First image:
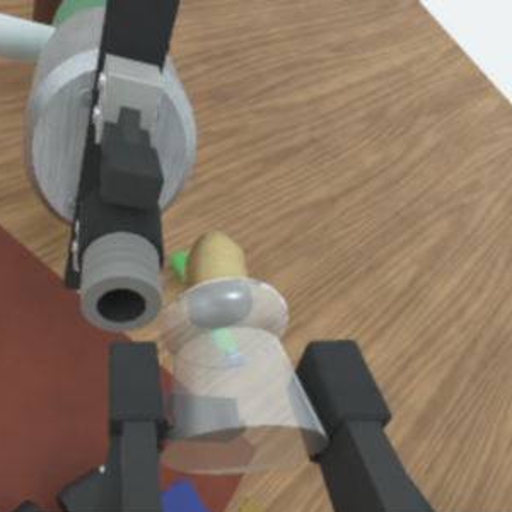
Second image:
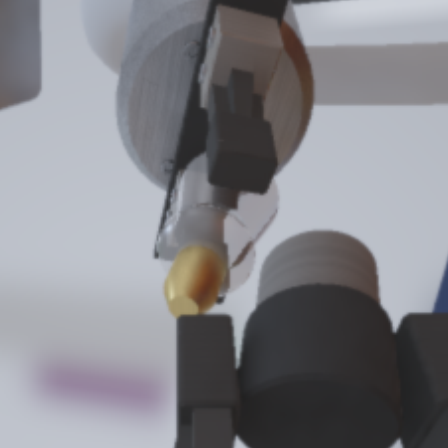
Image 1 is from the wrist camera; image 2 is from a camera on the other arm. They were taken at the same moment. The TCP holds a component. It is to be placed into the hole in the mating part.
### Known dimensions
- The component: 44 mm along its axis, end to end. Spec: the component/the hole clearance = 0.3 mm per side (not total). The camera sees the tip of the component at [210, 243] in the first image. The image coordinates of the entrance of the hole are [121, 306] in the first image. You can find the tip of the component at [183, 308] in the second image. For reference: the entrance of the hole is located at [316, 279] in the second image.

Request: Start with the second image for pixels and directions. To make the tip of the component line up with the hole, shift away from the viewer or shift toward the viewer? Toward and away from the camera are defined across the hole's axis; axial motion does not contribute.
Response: toward

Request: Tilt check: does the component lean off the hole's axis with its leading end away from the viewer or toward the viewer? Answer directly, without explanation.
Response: toward
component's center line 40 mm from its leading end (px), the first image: [236, 428]
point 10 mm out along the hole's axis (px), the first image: [121, 338]
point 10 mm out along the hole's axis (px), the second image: [317, 244]
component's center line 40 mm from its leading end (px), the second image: [224, 208]
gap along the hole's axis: 2.2 mm
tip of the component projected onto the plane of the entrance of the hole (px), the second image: [181, 316]
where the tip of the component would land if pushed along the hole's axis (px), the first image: [209, 235]
